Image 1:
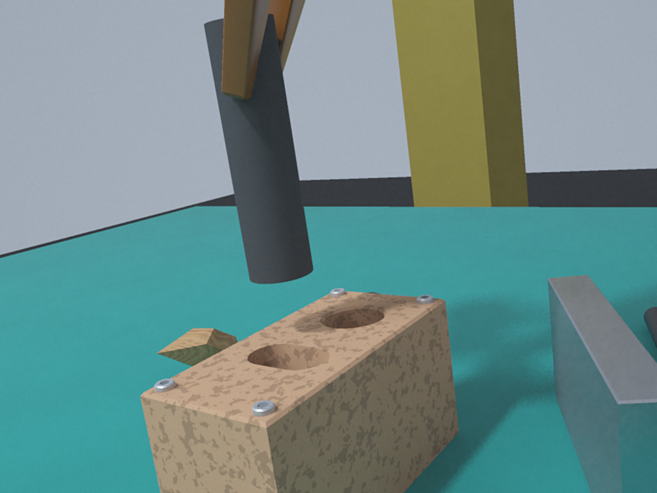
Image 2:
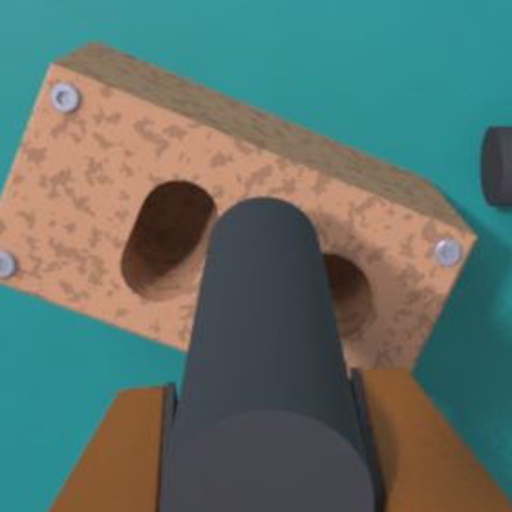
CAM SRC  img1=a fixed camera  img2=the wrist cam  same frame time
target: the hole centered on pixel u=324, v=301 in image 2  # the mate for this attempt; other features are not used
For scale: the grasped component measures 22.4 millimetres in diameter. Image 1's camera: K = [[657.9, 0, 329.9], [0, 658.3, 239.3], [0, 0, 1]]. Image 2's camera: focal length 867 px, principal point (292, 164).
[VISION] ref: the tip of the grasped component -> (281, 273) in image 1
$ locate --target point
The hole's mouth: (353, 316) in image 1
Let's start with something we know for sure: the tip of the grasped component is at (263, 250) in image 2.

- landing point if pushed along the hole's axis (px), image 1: (290, 333)
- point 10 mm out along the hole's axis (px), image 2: (328, 319)
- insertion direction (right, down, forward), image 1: [0.13, 0.97, 0.21]

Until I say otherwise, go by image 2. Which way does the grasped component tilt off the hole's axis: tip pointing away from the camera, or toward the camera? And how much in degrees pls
away, 1 deg

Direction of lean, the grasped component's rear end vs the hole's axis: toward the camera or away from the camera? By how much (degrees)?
toward, 1 deg
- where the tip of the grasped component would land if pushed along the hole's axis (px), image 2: (261, 219)

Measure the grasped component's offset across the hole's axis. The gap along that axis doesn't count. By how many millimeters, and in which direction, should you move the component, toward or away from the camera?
22 mm away from the camera
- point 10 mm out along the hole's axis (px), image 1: (350, 290)
